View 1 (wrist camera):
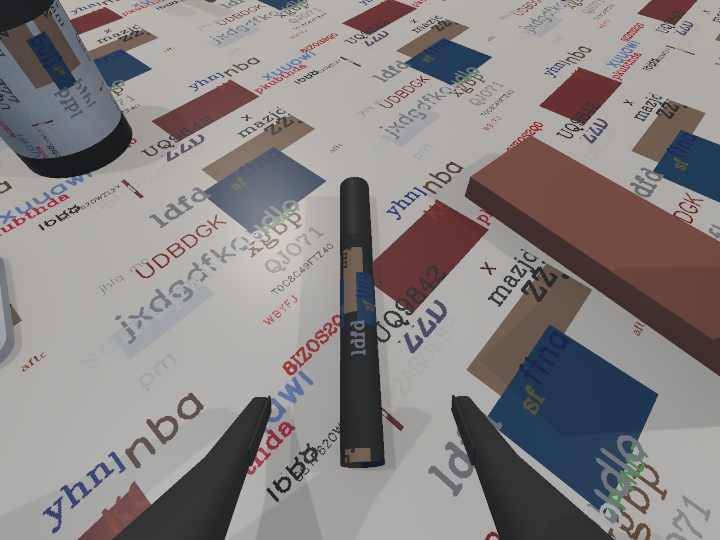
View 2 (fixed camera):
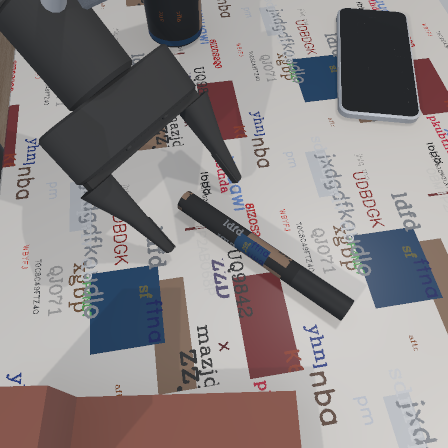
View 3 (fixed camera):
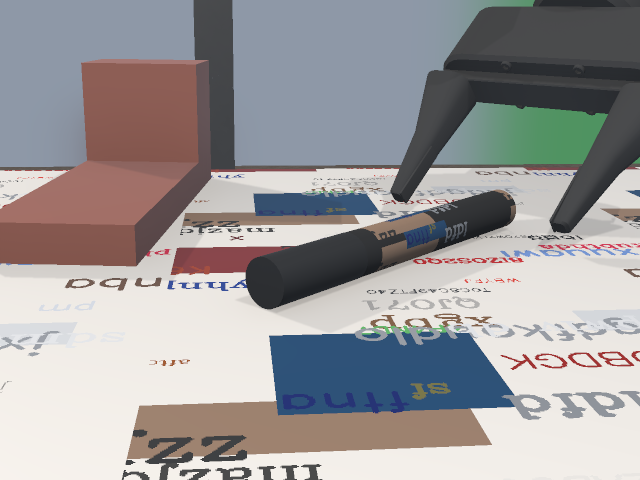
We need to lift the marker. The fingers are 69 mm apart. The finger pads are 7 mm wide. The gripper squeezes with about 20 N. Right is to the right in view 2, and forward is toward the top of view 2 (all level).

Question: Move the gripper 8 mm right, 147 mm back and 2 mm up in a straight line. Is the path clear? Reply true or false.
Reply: false
